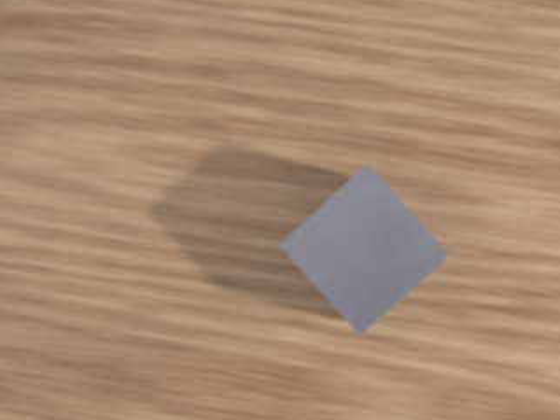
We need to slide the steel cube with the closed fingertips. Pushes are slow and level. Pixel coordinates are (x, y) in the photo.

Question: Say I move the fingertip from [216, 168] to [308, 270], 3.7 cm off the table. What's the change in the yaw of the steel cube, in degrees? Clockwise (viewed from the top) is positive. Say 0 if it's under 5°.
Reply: -29
